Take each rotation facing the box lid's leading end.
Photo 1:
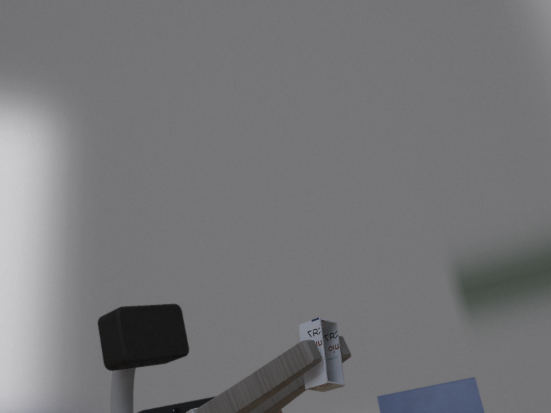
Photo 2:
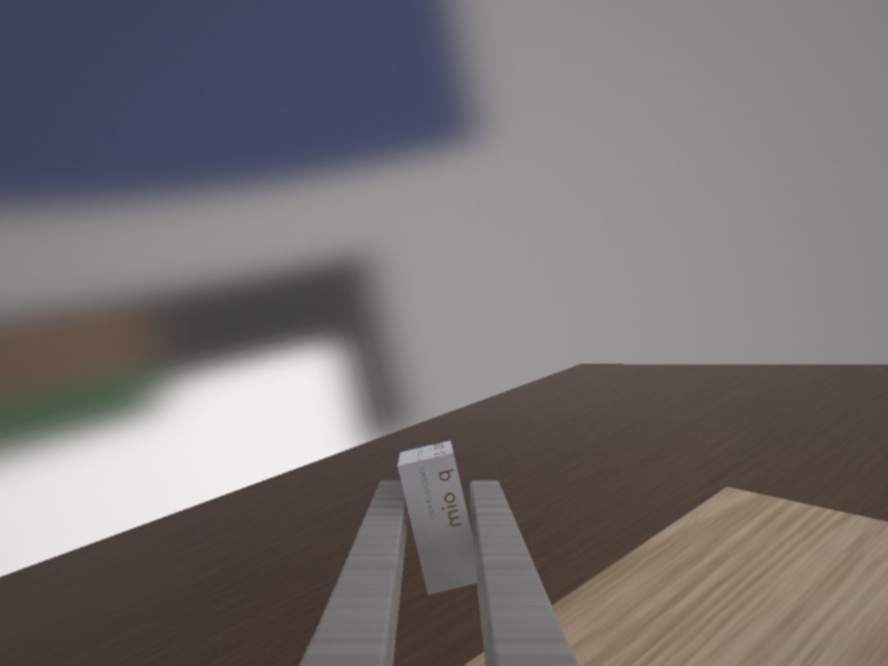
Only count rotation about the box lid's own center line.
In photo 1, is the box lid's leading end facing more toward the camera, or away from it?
Toward

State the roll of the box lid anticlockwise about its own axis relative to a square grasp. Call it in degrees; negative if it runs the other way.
-13

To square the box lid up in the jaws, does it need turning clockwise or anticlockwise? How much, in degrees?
13° anticlockwise
